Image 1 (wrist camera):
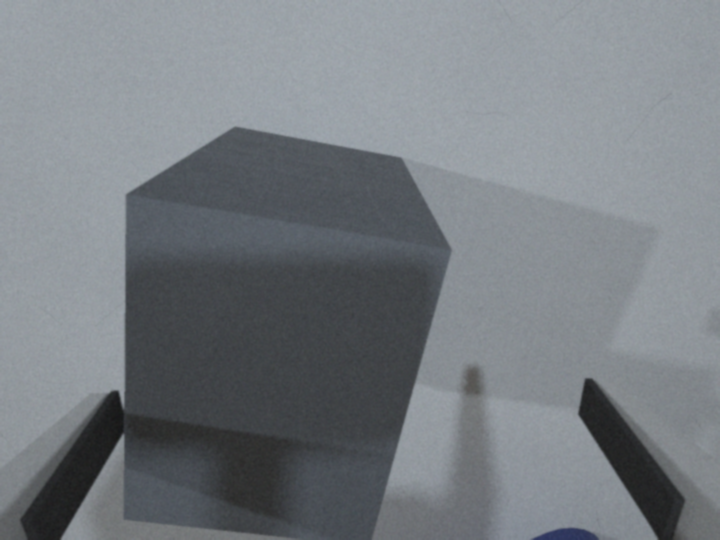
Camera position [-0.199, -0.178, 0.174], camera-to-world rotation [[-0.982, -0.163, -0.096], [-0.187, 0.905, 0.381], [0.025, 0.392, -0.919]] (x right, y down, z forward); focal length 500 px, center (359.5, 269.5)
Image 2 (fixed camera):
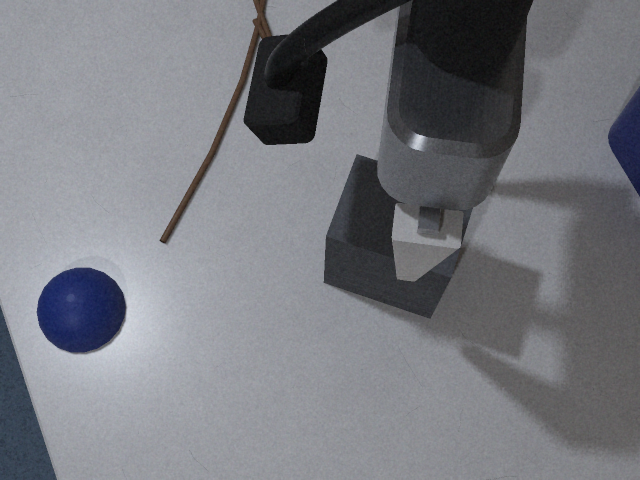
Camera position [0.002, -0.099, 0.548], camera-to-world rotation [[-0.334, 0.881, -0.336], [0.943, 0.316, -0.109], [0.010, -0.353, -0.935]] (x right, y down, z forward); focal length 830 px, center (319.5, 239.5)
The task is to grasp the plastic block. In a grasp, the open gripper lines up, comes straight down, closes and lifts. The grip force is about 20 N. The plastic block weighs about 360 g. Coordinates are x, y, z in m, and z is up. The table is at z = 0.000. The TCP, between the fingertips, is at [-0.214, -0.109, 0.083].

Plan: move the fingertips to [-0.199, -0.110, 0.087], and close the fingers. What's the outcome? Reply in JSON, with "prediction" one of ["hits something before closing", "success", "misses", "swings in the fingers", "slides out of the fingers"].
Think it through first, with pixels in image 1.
Open fingertips: [43, 405] and [524, 393]
Their height above the table: 0.087 m
Way in: clear.
The fingers overlap it by 0.003 m from their tips.
Width at the pads: 0.059 m
Once gripped, the pads press on it about 10° from head-on.
Weight: about 360 g
Center of mass: [291, 301], 0.002 m horizontally from the middle of where it's gripped
The pads can hold that.
Answer: {"prediction": "success"}

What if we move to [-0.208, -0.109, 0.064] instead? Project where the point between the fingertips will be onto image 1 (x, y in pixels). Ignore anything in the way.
[332, 353]

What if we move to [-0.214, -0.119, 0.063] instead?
[360, 317]
